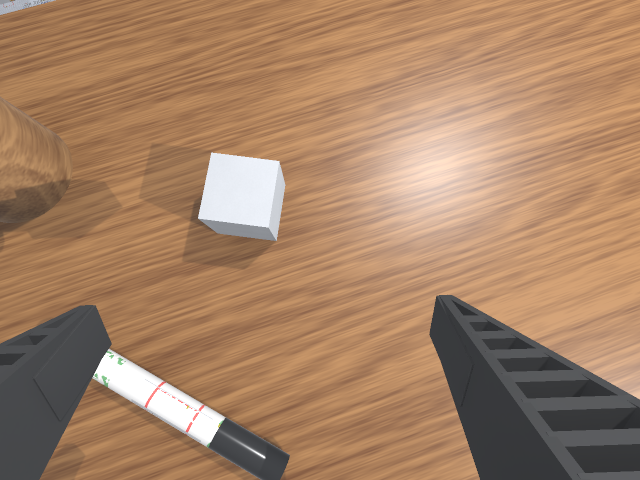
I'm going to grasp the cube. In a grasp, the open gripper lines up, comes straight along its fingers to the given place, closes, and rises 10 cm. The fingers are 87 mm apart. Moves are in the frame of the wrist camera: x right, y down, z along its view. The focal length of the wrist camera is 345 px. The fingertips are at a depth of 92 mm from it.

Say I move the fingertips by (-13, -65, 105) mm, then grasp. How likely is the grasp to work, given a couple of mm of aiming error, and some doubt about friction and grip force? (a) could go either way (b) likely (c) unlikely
b

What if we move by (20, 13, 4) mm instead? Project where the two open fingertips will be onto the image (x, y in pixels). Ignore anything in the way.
(186, 370) and (500, 360)

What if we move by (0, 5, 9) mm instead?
(124, 335) and (422, 326)

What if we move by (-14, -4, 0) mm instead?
(51, 311) and (380, 302)

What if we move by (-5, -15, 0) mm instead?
(87, 267) and (415, 258)

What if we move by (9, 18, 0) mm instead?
(138, 394) and (466, 383)

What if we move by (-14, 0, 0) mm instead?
(49, 325) and (378, 315)

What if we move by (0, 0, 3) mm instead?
(112, 322) and (429, 312)
